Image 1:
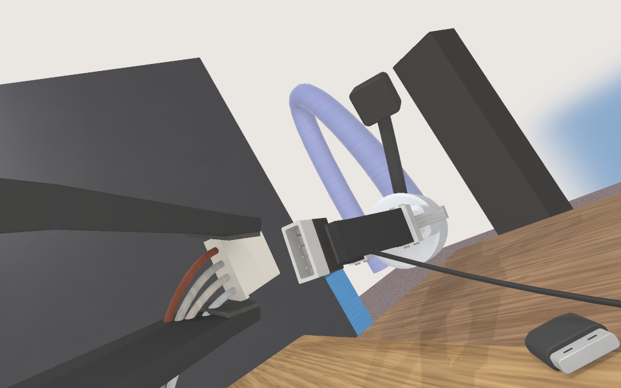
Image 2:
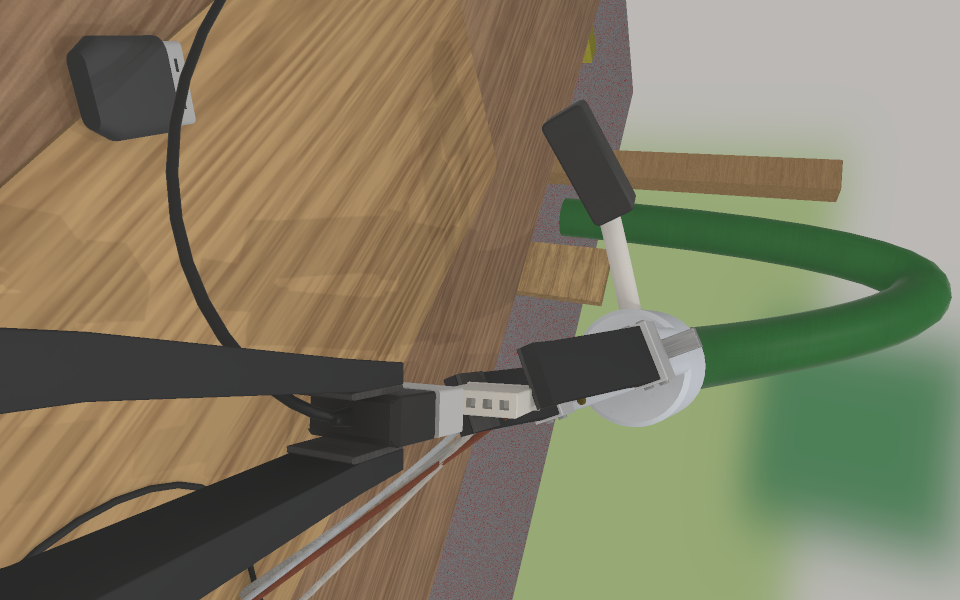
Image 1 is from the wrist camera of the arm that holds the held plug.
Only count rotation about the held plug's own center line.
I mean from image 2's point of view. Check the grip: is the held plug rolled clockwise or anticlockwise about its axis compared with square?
clockwise
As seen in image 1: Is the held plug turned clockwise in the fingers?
no
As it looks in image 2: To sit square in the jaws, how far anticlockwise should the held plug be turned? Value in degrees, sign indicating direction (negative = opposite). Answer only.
23
